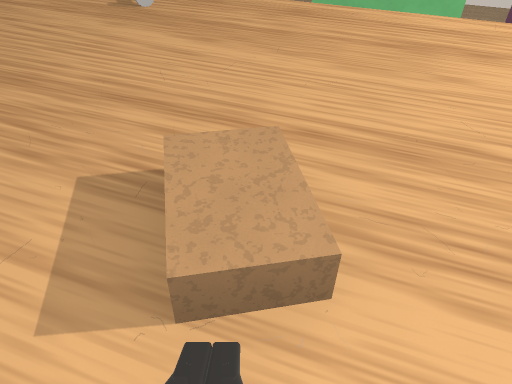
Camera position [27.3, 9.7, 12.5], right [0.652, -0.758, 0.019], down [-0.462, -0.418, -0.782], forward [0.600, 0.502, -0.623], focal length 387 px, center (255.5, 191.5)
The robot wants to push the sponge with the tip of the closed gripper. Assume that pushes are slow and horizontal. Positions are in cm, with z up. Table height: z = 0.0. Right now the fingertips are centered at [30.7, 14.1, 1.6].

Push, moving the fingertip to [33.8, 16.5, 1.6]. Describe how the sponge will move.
It slides along with almost no turn.

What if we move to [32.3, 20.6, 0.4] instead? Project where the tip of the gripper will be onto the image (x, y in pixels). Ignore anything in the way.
[129, 254]

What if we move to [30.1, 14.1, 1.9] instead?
[194, 383]

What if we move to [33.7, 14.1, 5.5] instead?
[282, 218]

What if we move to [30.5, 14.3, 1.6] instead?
[201, 370]

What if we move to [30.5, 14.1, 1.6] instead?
[206, 375]

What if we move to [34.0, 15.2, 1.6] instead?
[255, 281]
